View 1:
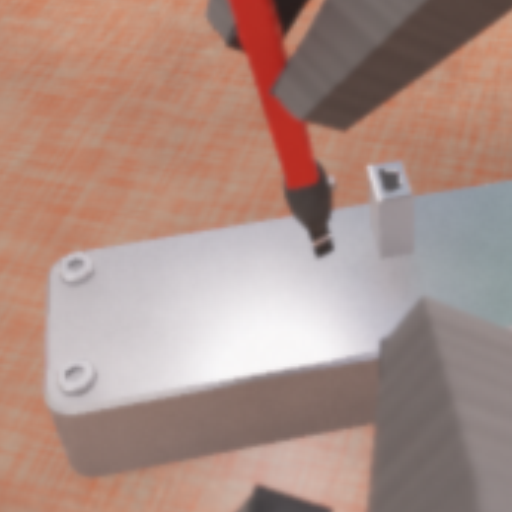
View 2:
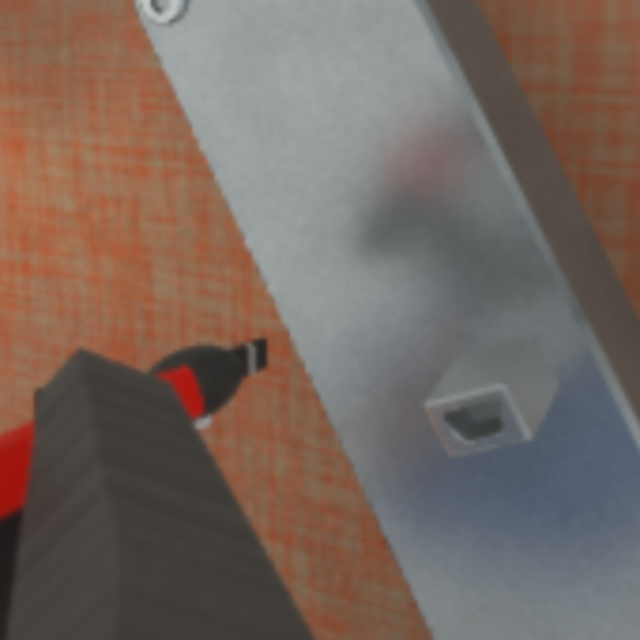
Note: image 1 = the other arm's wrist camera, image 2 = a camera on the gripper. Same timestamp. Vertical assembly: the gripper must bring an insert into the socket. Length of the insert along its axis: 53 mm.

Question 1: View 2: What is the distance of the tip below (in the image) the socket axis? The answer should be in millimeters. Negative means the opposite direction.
-4
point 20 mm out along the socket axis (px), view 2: (416, 516)
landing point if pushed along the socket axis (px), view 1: (325, 270)
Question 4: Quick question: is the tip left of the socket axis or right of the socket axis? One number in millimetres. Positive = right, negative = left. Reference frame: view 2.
-22
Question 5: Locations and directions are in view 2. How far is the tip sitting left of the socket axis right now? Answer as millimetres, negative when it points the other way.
22
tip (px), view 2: (248, 356)
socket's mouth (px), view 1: (390, 179)
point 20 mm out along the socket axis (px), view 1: (389, 88)
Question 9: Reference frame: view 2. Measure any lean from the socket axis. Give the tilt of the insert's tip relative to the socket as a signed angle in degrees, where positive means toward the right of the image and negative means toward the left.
+5°
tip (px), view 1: (323, 243)
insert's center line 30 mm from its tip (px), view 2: (79, 436)
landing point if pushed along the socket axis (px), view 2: (271, 336)
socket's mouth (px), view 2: (475, 422)
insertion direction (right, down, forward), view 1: [0.03, 0.76, 0.65]
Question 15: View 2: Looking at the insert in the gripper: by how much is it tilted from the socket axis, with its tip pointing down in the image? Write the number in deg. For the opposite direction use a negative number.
7
